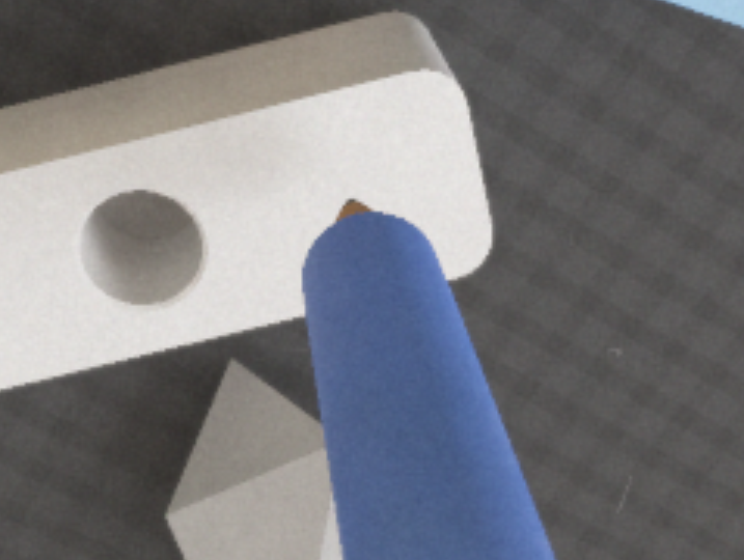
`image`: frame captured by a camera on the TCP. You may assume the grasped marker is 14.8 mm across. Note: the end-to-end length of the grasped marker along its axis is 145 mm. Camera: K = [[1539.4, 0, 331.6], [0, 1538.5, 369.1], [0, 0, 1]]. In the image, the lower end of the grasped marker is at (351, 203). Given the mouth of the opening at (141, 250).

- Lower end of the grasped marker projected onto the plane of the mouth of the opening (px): (346, 183)
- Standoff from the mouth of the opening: 8 mm
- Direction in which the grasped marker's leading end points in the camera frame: [-0.07, -0.42, 0.91]
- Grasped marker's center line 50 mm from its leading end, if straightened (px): (396, 382)
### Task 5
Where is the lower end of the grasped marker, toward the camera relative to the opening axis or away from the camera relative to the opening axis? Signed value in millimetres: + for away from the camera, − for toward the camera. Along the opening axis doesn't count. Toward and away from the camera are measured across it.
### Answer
-7
